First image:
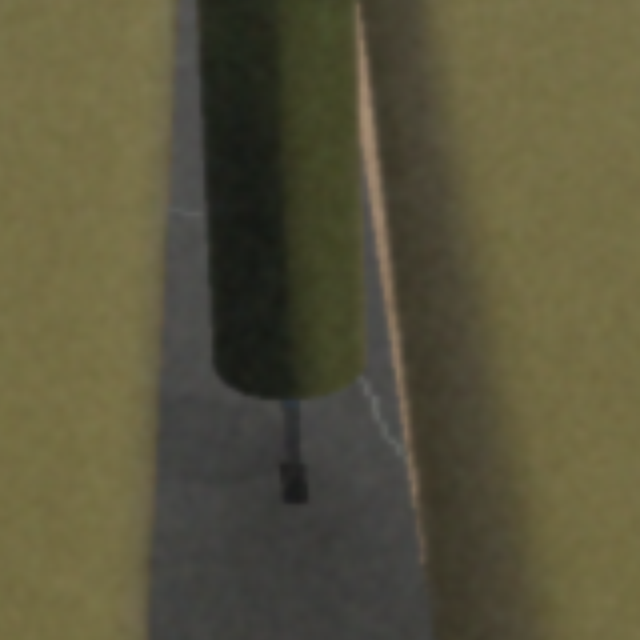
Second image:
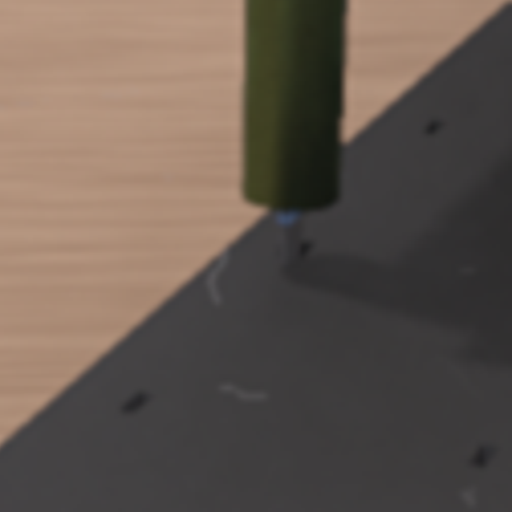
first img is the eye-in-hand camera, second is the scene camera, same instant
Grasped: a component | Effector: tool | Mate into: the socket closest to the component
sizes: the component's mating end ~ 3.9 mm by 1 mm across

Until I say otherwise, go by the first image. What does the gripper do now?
Tilt the component's back end 2° to the right, pivoting on its bottom. Move the component 3.2 mm toward the viewer. Then guide it straight in.
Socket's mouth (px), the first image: (294, 482)
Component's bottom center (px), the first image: (292, 450)
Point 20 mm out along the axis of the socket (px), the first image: (297, 183)
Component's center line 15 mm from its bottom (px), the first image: (284, 230)
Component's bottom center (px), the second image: (289, 258)
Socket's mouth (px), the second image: (301, 249)
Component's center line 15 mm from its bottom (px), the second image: (293, 105)
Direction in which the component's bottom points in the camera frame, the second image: [-0.06, 0.85, 0.53]
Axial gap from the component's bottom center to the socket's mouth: 0.2 mm
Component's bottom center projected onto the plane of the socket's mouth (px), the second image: (289, 260)
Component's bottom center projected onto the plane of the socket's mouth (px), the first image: (292, 452)
